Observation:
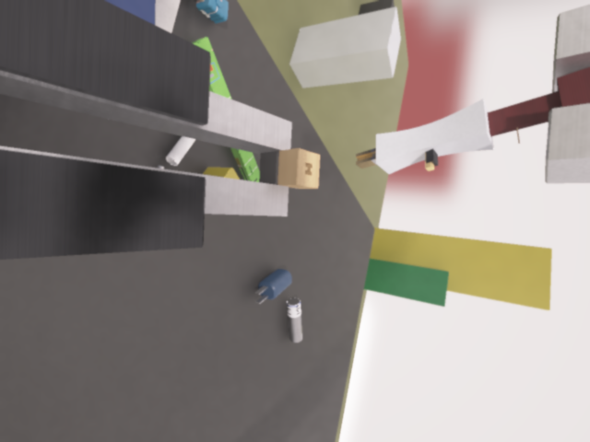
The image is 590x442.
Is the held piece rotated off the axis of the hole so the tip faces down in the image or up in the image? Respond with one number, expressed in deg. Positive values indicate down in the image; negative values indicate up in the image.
10.2
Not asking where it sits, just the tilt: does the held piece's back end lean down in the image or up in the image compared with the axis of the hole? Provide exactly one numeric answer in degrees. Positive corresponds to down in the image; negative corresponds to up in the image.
-10.2
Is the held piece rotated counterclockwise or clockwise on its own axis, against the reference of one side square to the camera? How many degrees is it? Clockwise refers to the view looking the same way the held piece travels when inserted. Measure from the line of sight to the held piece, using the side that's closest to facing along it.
Hard to tell from this view: probably between 36.0° clockwise and 1.0° counterclockwise. A closer look or another angle would help.
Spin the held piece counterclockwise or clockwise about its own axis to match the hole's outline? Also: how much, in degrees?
Hard to tell from this view: probably between 14.0° clockwise and 22.0° counterclockwise. I'd look again from closer, or from another side.
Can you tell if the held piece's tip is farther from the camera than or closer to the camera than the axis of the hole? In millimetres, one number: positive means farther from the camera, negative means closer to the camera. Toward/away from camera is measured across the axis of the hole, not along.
4
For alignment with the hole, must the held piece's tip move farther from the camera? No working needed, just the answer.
no
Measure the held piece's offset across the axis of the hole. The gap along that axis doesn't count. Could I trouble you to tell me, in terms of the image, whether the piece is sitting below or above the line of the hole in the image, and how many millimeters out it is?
Above, 2 mm
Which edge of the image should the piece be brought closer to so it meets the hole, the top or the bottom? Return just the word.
bottom
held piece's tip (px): [358, 161]
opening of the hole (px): [309, 169]
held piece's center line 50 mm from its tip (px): [521, 115]
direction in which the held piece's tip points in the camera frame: [-0.75, 0.12, 0.65]
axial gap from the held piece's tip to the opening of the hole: 21 mm
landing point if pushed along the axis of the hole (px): [314, 165]
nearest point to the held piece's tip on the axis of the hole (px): [353, 166]
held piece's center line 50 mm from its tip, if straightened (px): [522, 148]
